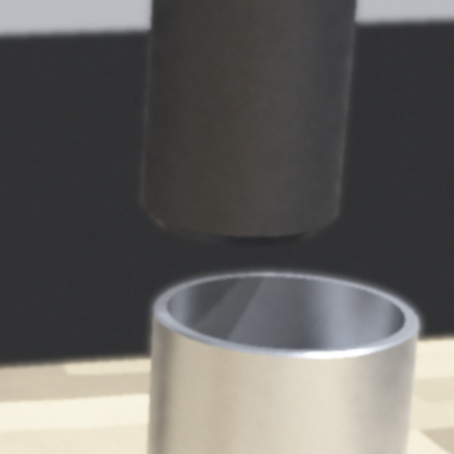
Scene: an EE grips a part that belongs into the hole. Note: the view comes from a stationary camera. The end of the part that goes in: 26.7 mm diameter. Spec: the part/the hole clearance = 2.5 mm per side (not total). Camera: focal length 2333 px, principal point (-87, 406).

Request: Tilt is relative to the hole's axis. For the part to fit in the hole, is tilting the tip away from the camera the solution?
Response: No
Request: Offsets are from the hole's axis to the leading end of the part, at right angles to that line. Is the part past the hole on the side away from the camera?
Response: Yes
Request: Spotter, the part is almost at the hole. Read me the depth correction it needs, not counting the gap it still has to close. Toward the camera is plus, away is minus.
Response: +6 mm
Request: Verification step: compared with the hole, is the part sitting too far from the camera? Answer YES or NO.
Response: YES
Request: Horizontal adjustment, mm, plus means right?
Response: 7 mm
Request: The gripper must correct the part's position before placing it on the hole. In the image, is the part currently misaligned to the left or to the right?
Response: To the left
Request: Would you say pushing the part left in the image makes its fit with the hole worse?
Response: Yes
